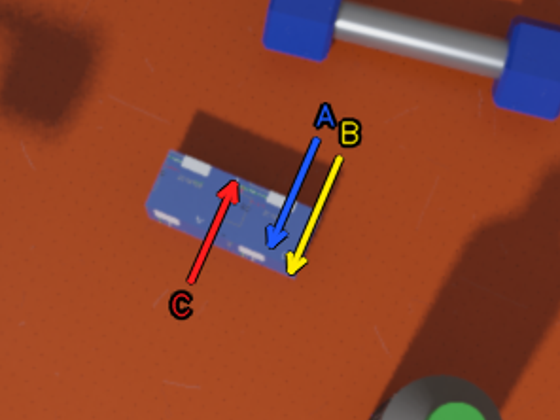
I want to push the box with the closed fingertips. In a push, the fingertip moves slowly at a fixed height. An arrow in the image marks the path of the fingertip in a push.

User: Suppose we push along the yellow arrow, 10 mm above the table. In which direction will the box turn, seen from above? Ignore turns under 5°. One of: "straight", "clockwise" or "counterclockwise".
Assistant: clockwise
